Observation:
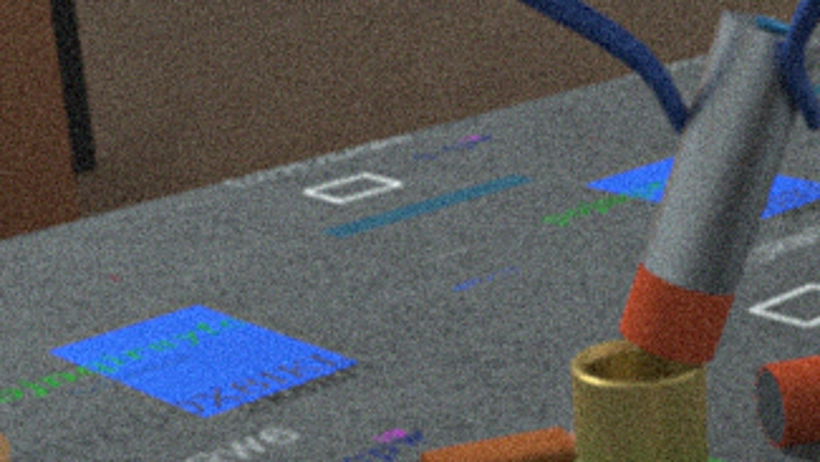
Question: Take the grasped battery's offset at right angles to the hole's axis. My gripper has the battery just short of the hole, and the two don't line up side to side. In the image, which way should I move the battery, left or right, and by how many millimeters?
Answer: Left, 6.0 mm

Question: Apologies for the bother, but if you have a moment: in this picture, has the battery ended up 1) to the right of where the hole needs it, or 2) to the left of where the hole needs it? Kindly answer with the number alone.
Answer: 1
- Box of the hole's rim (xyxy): [585, 342, 690, 379]

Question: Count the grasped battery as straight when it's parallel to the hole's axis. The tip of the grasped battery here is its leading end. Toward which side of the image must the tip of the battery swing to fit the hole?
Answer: Right

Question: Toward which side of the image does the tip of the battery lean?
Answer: Left
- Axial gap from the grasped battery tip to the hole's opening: 3.5 mm
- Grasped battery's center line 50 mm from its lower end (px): (740, 120)
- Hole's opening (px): (638, 360)
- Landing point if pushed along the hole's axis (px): (666, 358)
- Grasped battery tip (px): (666, 343)
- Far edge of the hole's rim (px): (637, 342)
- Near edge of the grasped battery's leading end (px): (667, 360)
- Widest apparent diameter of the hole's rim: 105 px
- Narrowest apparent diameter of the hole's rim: 37 px
